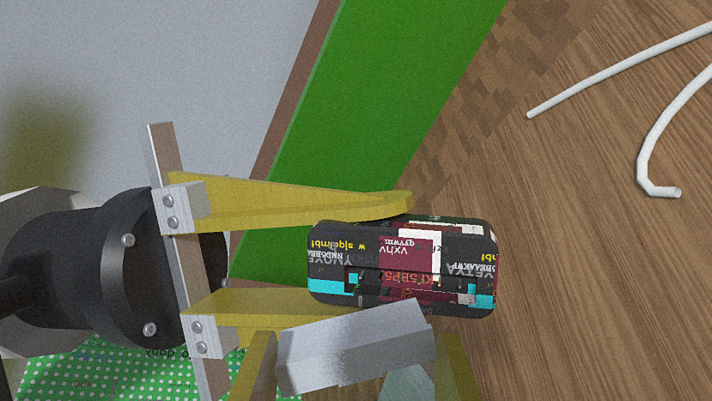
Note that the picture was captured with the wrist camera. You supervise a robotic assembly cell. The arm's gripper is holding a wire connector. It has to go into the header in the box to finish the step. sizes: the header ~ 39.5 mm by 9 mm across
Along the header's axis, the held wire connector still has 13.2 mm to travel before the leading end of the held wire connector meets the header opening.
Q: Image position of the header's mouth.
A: [408, 284]
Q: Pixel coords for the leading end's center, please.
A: [351, 326]
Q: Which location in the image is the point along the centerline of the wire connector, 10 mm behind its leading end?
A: [354, 346]
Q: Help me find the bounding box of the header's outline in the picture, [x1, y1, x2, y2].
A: [343, 264, 477, 305]
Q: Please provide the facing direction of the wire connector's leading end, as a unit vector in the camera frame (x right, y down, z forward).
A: [-0.09, -0.22, 0.97]
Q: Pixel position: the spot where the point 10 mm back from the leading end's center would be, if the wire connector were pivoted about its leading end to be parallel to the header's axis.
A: [343, 345]
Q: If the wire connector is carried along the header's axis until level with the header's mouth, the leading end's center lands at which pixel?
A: [360, 305]
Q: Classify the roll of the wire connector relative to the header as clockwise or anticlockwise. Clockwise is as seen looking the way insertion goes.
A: Anticlockwise
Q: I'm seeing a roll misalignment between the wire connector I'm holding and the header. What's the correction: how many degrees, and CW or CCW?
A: 13° CW
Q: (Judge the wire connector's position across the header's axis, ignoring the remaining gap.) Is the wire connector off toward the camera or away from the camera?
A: away from the camera
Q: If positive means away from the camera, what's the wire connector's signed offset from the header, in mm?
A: +11.8 mm
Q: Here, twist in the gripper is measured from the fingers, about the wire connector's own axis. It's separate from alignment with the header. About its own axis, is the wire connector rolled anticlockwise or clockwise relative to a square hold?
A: Anticlockwise
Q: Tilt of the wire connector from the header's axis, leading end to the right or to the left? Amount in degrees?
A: Left, 16 degrees
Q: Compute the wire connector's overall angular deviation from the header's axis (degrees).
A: 17 degrees
